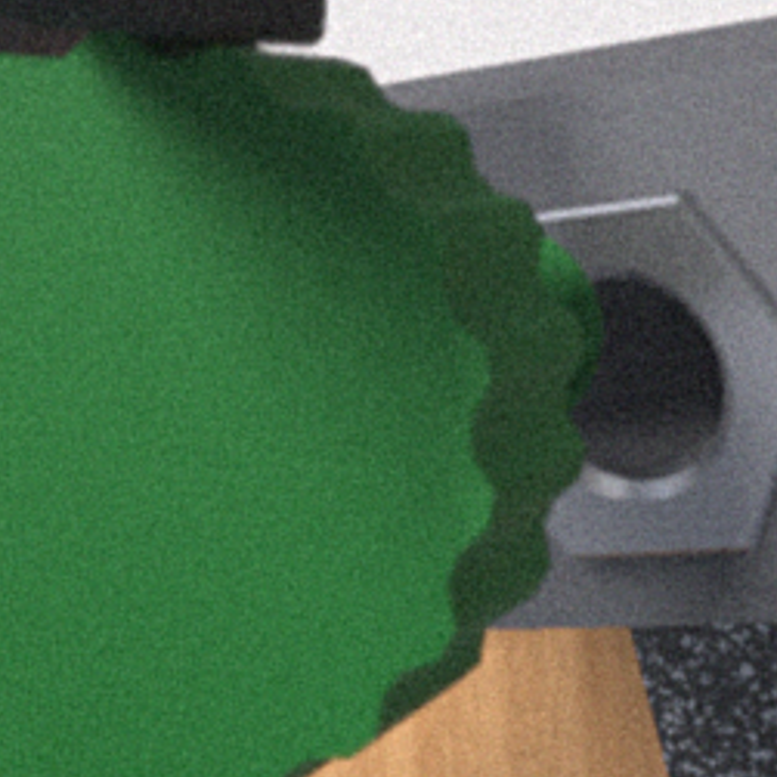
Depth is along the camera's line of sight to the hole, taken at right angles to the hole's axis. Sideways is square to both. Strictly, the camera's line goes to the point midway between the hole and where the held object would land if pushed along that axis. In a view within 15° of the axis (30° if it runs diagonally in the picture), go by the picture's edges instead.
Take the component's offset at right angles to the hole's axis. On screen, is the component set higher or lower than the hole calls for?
higher

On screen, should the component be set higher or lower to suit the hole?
lower

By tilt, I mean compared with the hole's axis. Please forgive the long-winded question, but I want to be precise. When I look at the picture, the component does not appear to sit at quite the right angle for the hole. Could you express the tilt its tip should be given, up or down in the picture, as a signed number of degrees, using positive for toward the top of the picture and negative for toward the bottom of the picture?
+5°

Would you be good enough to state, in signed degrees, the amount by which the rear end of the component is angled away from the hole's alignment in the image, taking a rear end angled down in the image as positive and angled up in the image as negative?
-5°

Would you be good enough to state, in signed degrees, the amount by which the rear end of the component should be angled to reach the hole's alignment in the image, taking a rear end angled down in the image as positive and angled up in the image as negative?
+5°

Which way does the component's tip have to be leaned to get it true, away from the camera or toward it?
Toward

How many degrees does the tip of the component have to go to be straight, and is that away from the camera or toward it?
15°, toward the camera

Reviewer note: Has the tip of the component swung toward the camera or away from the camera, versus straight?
The tip has swung 15° away from the camera.
